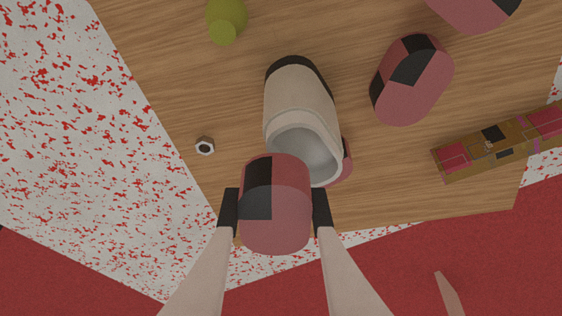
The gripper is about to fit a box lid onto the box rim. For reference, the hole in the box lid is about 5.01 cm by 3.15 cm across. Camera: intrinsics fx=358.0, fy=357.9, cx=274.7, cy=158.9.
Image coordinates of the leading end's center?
(275, 190)
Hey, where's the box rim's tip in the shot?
(305, 158)
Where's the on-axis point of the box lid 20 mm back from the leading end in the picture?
(274, 221)
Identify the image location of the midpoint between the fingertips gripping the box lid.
(275, 193)
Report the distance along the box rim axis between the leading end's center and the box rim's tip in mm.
12.9 mm
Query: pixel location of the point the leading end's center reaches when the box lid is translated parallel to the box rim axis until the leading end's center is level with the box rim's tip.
(275, 173)
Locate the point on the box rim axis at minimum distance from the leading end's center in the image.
(306, 175)
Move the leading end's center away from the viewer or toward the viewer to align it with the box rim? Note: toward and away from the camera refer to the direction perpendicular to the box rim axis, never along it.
Toward
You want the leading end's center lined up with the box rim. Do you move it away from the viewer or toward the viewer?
Toward
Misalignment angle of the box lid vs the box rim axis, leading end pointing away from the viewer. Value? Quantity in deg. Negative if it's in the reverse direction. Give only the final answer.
2
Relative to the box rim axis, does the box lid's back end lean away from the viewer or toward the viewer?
Toward
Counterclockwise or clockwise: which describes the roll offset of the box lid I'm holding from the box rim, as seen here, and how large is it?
Clockwise, 32°.
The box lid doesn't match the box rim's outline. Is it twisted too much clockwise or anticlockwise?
clockwise
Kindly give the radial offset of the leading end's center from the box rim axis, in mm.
19.5 mm
